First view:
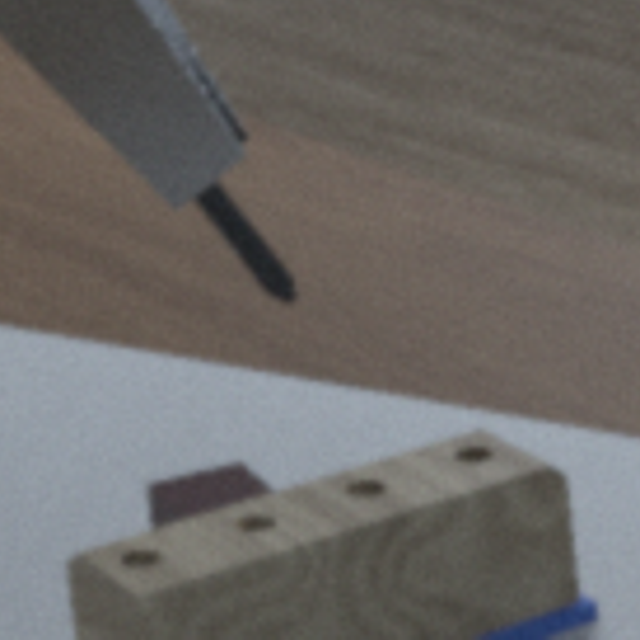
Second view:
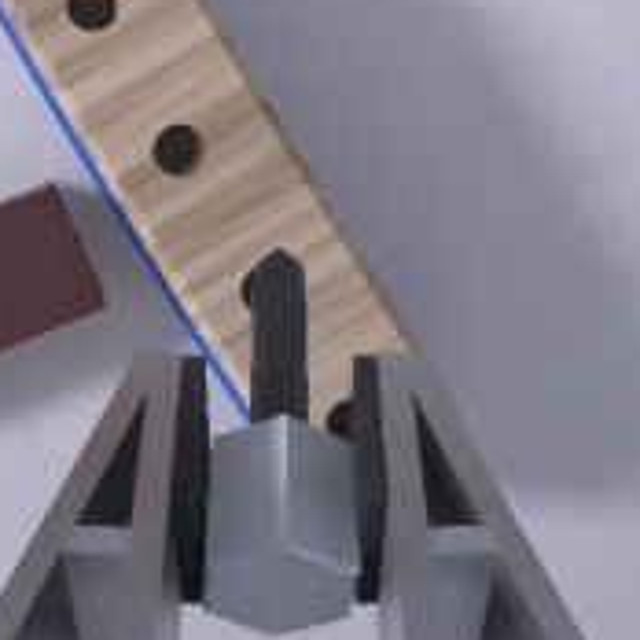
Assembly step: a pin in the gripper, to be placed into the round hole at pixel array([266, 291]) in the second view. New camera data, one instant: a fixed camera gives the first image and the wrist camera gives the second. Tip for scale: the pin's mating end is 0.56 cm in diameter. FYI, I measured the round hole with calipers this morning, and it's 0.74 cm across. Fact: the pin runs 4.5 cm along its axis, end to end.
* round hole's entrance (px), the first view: (255, 523)
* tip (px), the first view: (292, 301)
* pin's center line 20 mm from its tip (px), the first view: (221, 210)
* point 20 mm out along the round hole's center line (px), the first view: (243, 414)
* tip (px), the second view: (279, 254)
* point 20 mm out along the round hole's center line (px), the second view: (289, 317)
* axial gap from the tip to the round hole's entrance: 38.5 mm
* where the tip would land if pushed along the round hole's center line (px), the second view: (236, 216)
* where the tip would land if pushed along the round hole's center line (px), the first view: (315, 509)
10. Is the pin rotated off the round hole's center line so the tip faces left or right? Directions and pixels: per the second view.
right
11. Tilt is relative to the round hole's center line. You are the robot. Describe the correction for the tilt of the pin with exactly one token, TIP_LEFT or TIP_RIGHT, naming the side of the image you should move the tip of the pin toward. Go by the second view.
TIP_LEFT
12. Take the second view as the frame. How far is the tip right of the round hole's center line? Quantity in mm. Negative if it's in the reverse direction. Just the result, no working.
-4.2
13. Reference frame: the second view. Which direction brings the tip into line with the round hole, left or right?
right
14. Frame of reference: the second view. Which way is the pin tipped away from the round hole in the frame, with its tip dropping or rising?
rising
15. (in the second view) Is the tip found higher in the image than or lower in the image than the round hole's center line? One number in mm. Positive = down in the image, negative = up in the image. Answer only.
-10.7
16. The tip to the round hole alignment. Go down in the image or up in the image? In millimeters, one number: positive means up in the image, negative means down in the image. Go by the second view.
-10.7
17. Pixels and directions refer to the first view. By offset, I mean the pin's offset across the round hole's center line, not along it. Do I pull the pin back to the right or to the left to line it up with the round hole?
left
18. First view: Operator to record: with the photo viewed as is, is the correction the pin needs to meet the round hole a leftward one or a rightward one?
Leftward
